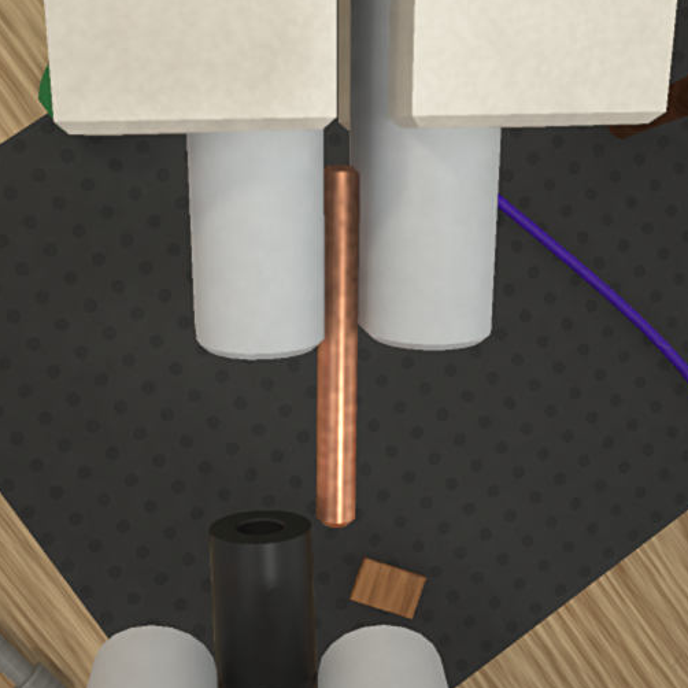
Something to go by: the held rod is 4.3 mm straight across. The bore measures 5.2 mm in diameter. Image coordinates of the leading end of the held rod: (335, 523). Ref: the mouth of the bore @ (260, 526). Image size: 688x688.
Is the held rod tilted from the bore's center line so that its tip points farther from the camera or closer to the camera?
farther

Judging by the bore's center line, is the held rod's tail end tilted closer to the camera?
yes

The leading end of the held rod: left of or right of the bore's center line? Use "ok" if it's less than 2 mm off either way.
right

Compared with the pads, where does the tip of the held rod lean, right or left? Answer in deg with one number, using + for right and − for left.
-2

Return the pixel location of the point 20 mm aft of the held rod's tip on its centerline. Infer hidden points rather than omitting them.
(337, 344)

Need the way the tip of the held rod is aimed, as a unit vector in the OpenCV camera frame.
[0.00, 0.99, 0.10]

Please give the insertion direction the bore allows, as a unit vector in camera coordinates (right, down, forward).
[0.04, 1.00, 0.07]

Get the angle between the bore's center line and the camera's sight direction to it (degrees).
71

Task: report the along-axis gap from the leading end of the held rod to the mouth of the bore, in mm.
0

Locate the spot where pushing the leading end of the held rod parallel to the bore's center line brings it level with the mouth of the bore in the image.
(335, 525)

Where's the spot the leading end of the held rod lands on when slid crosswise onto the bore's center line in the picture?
(260, 524)
